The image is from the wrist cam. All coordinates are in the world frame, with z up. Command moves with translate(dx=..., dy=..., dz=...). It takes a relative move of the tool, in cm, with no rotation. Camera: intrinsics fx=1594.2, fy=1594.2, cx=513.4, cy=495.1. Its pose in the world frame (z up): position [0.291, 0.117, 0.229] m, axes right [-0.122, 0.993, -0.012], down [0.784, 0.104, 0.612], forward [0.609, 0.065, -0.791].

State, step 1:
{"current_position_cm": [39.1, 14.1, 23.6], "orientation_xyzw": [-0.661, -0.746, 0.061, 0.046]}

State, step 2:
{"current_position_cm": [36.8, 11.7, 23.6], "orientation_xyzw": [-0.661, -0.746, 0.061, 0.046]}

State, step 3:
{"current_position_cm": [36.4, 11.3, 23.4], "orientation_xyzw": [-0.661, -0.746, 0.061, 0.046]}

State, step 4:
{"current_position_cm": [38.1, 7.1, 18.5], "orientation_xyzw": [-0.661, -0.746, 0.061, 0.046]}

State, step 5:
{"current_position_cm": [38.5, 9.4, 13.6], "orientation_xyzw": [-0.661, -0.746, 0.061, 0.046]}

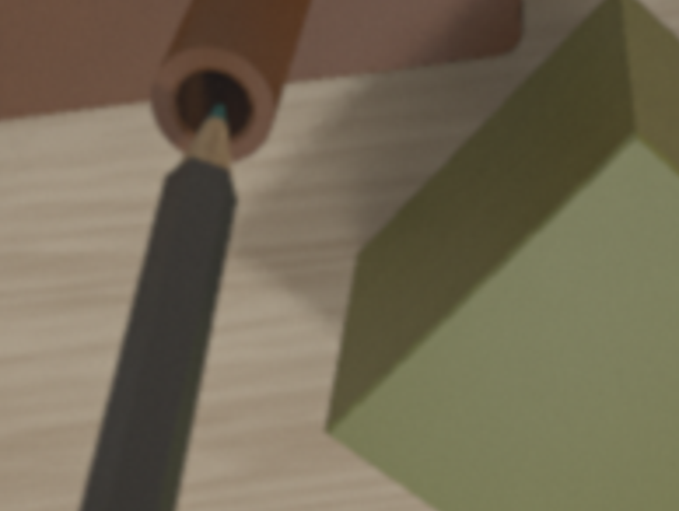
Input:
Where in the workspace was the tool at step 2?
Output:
[36.8, 11.7, 23.6]
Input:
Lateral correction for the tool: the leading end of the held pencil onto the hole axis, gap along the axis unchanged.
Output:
translate(dx=0.0, dy=-0.1, dz=0.0)
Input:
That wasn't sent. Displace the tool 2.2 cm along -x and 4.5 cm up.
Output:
translate(dx=-2.2, dy=0.0, dz=4.5)
